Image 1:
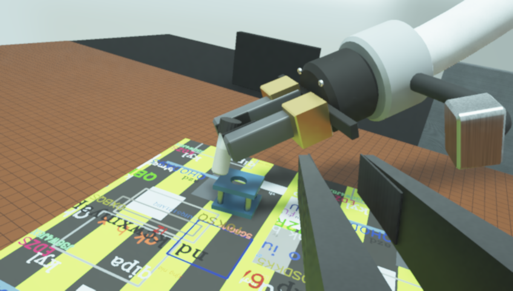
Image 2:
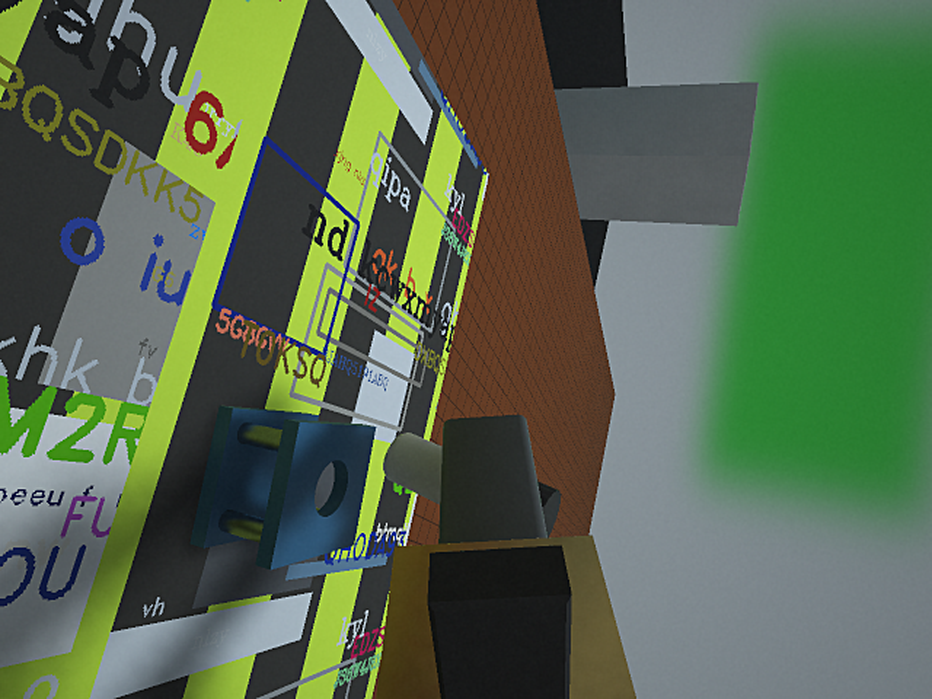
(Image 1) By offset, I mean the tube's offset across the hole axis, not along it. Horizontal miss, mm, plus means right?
-15.6 mm

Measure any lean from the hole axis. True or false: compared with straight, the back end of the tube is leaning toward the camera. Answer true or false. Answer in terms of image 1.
false

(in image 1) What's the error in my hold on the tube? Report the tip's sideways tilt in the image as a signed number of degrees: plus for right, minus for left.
-7.0°

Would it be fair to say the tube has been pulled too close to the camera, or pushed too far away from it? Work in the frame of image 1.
pulled

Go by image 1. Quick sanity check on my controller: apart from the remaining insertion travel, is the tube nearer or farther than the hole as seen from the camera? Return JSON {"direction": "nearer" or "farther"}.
{"direction": "nearer"}

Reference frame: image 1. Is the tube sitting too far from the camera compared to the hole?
No
